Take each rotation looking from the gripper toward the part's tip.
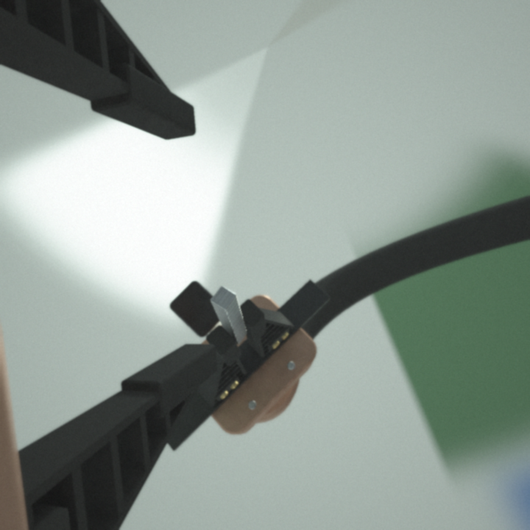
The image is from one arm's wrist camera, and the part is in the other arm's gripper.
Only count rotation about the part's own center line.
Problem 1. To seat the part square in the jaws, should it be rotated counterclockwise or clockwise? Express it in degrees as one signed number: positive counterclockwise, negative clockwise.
13
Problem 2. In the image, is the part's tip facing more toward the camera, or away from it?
Toward
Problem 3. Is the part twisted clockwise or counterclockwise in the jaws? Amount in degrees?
Clockwise, 13 degrees
